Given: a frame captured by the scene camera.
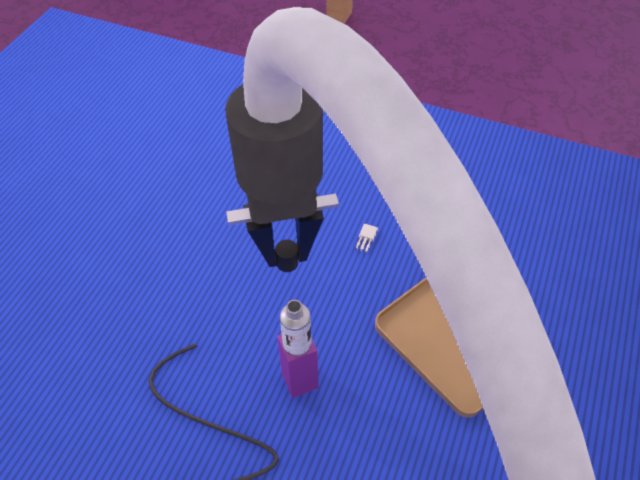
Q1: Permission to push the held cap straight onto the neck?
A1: No. Tilt the held cap's back end 2° farther from the camera, pivoting on its leading end. Shift the held cap 3.4 mm right and 22.0 mm closer to the camera. Then slide it straight on.
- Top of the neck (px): (294, 306)
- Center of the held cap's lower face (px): (287, 263)
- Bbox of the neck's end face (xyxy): [286, 299, 302, 313]
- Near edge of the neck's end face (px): (294, 313)
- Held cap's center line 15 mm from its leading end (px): (286, 255)
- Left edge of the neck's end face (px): (286, 307)
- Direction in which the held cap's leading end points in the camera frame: [-0.02, 0.57, 0.82]
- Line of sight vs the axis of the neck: 31°
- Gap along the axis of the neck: 49.1 mm
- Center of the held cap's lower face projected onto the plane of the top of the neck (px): (289, 289)
